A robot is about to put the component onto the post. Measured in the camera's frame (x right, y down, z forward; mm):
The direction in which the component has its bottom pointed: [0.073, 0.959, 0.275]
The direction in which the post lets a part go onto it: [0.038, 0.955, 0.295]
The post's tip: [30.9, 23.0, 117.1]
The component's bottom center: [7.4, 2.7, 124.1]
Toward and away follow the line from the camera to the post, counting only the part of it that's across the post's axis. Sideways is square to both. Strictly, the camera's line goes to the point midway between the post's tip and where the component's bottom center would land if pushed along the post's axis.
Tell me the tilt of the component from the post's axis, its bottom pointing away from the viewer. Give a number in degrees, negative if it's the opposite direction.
-1
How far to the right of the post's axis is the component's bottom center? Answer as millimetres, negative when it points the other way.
-24.5
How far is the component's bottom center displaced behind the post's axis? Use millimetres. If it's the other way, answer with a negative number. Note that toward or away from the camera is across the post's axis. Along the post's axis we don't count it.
+9.0
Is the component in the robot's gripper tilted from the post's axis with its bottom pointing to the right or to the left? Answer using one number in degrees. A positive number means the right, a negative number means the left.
+2
